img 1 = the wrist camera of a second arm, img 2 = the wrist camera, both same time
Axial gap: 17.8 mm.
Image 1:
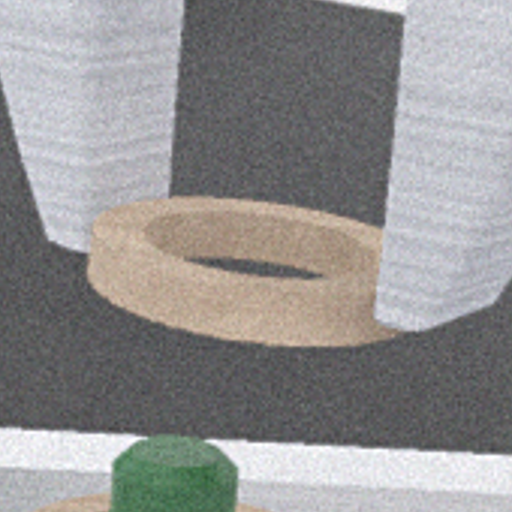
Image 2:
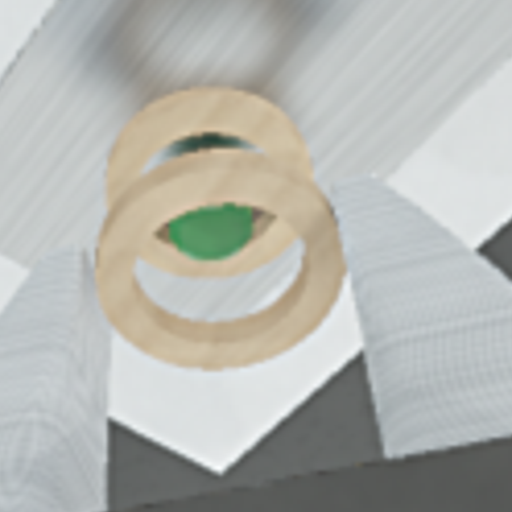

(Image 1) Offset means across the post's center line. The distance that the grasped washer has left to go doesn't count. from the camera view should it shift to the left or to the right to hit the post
to the left

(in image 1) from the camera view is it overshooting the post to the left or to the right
to the right

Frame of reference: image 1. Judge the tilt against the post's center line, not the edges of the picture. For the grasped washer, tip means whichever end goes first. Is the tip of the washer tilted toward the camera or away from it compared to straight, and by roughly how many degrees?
Away from the camera, 1.8°

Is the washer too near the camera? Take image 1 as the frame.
No

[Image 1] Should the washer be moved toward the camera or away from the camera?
toward the camera
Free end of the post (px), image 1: (177, 450)
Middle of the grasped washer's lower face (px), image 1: (253, 291)
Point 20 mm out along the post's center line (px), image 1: (189, 281)
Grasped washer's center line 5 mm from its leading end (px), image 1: (259, 249)
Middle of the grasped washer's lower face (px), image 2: (217, 254)
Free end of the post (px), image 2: (211, 235)
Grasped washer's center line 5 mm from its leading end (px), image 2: (220, 274)
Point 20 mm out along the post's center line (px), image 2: (214, 309)
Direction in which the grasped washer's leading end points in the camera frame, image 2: [-0.04, -0.63, 0.77]
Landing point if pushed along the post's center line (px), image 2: (214, 191)
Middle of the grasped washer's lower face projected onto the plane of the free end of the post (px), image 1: (240, 439)

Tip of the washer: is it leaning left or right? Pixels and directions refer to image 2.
Left.

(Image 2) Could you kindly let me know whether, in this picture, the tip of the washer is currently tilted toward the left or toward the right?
The tip is tilted toward the left.
